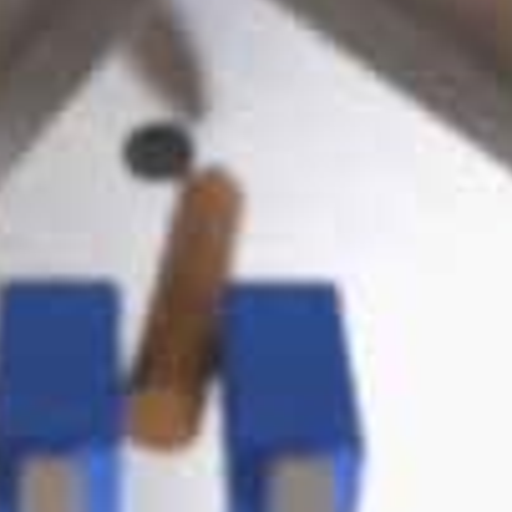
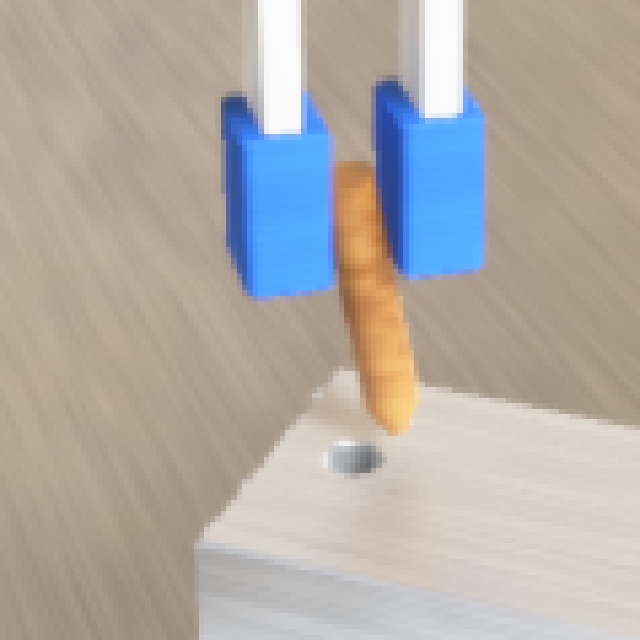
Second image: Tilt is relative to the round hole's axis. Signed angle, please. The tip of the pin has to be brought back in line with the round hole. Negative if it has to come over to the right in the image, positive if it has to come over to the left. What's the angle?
9.5°

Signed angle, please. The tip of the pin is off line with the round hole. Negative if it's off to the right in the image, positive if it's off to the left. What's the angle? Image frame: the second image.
-9.5°

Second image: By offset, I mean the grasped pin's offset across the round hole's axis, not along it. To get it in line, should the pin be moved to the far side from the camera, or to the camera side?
To the camera side, 1.1 mm.

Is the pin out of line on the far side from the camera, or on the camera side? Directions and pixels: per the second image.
On the far side from the camera, 1.1 mm.

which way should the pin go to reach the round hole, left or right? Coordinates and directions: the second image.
left

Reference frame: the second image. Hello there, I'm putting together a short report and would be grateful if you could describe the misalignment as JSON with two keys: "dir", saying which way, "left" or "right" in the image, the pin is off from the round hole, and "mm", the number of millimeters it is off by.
{"dir": "right", "mm": 4.7}

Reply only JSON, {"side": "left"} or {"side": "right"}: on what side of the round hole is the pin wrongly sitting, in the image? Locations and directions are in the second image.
{"side": "right"}
